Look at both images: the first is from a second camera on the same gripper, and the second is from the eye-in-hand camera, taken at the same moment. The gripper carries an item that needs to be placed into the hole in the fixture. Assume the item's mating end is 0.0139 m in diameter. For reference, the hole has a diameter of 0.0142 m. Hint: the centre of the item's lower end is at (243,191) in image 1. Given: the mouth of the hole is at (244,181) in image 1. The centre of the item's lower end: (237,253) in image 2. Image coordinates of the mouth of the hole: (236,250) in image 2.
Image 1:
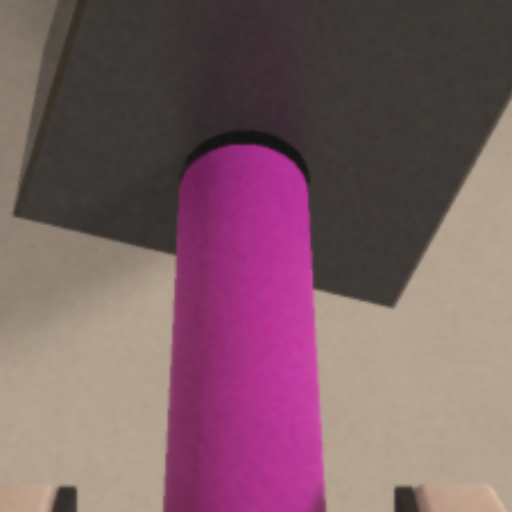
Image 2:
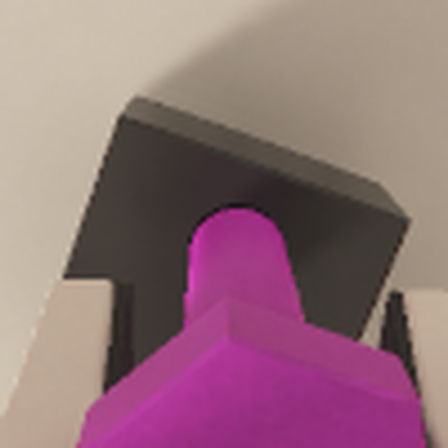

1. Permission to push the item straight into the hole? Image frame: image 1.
Yes. It's lined up and straight, so guide it straight in.
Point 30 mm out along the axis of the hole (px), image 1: (246,386)
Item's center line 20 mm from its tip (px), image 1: (243,322)
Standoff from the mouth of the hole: 2 mm
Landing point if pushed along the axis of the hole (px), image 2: (237,250)
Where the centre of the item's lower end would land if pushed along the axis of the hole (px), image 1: (243,182)
